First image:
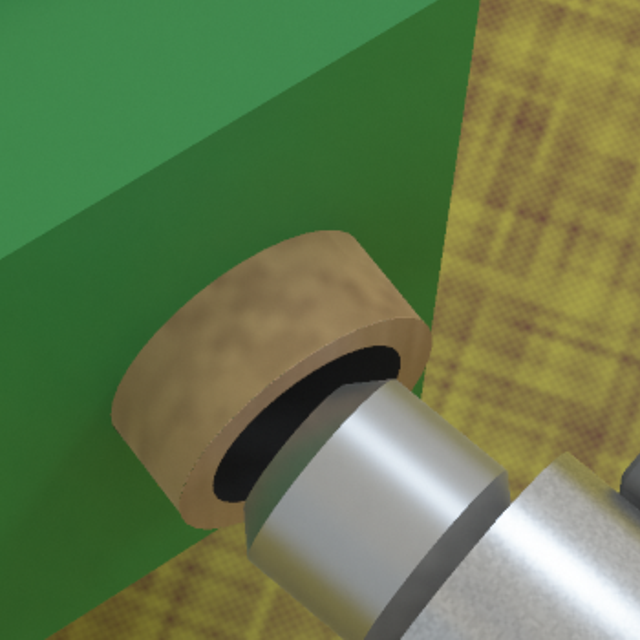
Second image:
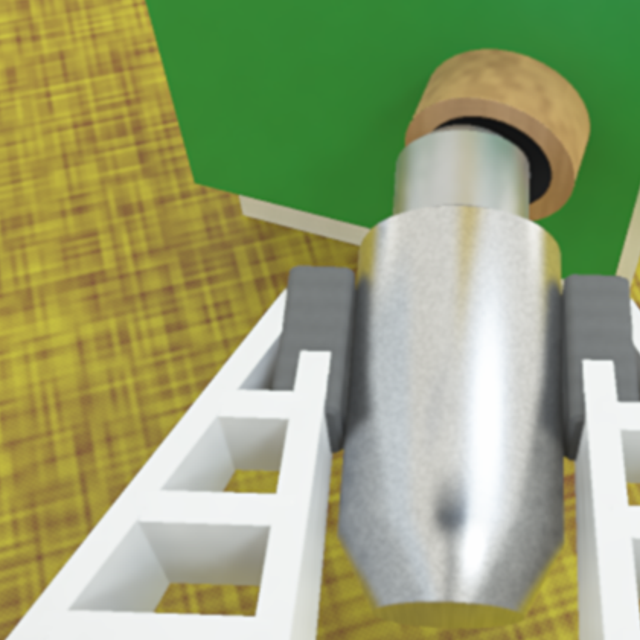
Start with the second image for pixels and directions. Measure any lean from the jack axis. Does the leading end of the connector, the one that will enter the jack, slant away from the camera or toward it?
toward

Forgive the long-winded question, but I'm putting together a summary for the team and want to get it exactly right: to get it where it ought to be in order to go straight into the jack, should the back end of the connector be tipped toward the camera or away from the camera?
Toward

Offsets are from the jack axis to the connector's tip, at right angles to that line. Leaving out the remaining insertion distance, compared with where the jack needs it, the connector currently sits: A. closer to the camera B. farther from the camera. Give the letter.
A

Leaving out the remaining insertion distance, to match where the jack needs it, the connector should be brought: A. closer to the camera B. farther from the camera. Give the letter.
B

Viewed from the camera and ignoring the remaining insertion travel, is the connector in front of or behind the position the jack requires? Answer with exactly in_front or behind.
in_front

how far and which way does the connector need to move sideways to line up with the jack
3 mm right

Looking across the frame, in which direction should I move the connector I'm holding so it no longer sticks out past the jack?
To the right.

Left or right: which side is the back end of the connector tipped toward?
Right
